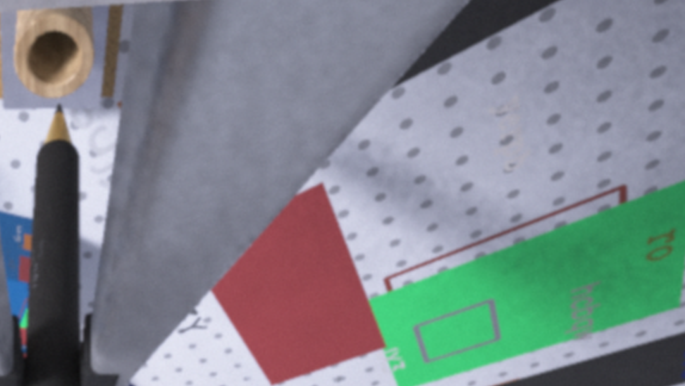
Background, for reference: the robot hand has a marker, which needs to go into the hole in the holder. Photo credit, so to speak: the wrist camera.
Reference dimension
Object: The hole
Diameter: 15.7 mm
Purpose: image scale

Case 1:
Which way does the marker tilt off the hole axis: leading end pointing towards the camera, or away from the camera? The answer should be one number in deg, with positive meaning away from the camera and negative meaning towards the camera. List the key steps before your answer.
If it were straight, the marker would be seen about 30° from end-on
It's seen about 29° from end-on
Its back end leans 30 - 29 = 1° towards the camera, so its leading end points away from the camera
Final answer: 1
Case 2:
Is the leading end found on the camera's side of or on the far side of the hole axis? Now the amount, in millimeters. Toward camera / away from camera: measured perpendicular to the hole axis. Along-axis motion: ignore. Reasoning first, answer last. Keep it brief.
Leading end at (59, 105), hole at (54, 59)
Gap along the axis ≈ 5.9 mm
Pushed straight in, it lands at (59, 95)
Its miss has a component of 36.1 px away from the camera
Scale that way ≈ 3.26 px/mm
Offset = 36.1 / 3.26 = 11.1 mm
Final answer: 11.1 mm to the far side
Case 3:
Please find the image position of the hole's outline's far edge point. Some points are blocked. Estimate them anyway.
(53, 85)
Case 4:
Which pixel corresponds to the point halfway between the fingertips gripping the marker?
(51, 379)
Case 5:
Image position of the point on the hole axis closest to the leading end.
(53, 69)
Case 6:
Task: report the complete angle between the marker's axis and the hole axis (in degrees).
1
